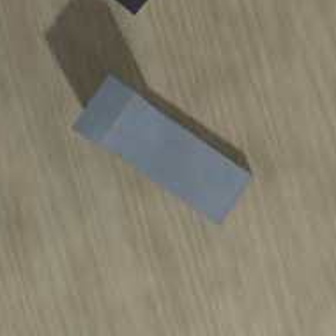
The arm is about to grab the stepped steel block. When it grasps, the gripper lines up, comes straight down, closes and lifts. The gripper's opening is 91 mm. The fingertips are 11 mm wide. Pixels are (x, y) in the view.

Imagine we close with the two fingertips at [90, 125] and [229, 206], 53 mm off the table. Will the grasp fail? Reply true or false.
true
